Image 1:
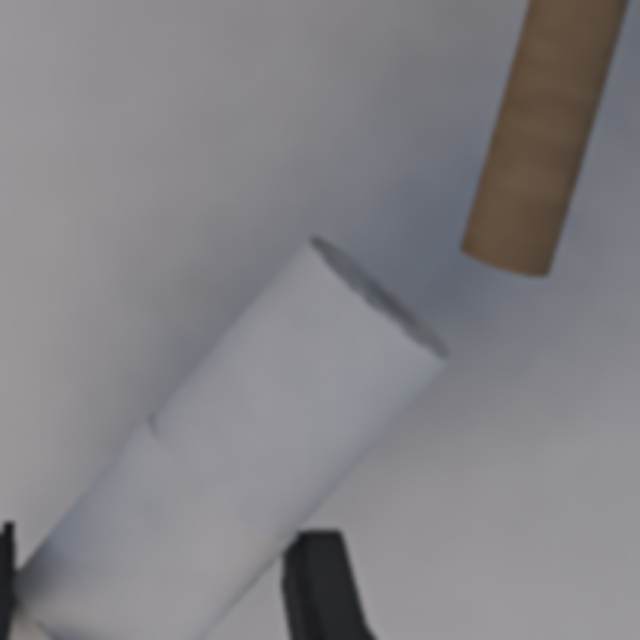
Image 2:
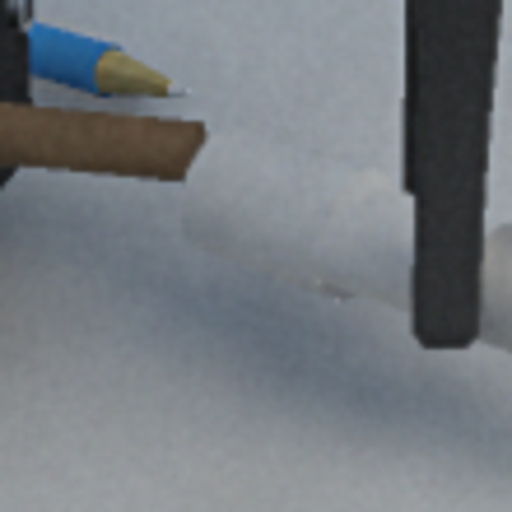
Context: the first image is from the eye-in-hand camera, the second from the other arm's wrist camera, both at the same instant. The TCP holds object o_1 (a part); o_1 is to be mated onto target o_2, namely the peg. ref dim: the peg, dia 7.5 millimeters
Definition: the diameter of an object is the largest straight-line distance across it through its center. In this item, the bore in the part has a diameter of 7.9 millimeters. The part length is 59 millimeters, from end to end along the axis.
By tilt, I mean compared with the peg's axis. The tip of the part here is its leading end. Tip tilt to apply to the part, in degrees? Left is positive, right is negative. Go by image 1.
+25°
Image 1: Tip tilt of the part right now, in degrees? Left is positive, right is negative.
-25°
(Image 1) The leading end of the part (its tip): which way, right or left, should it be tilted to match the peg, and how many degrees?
Left, 25°
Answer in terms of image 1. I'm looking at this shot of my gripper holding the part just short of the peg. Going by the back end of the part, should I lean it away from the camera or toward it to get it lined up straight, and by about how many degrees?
Away from the camera, 8°
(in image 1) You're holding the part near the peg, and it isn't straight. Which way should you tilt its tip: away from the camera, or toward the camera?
toward
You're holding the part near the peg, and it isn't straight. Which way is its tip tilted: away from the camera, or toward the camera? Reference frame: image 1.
away
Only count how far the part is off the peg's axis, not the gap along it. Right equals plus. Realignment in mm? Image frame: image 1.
9 mm
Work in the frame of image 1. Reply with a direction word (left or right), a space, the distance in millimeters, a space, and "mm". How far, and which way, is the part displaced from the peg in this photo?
left 9 mm
